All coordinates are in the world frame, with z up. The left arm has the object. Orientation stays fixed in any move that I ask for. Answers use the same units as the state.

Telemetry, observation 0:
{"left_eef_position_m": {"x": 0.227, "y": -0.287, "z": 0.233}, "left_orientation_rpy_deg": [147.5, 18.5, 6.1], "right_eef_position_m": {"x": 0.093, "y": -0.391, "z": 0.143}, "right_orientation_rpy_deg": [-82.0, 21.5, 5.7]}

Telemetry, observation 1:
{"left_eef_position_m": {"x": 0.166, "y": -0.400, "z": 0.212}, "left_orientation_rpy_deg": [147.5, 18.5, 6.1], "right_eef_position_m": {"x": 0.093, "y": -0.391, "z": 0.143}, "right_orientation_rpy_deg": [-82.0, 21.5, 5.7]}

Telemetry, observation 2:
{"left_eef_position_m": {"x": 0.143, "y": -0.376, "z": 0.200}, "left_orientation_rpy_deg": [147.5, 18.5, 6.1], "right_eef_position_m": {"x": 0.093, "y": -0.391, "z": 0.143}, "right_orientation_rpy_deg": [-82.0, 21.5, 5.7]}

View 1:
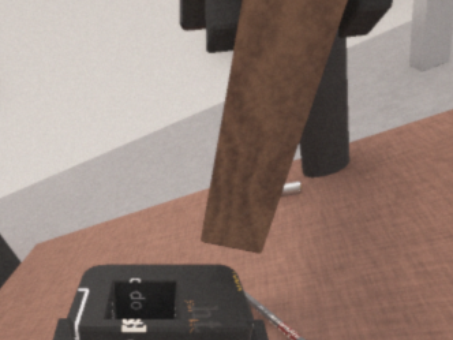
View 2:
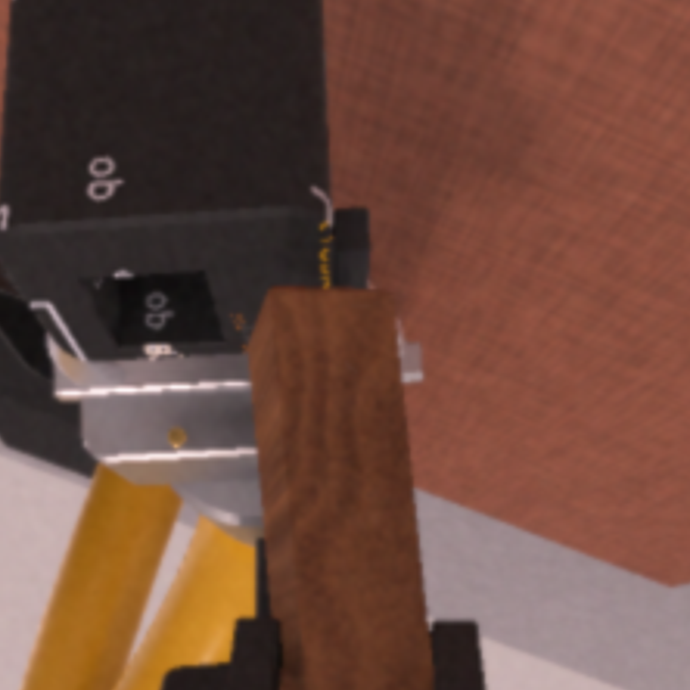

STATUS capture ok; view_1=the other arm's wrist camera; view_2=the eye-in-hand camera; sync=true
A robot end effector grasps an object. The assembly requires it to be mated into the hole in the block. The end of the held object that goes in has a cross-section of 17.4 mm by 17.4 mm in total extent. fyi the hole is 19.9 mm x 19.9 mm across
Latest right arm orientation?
[-82.0, 21.5, 5.7]

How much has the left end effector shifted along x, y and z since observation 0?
{"x": -0.084, "y": -0.089, "z": -0.033}
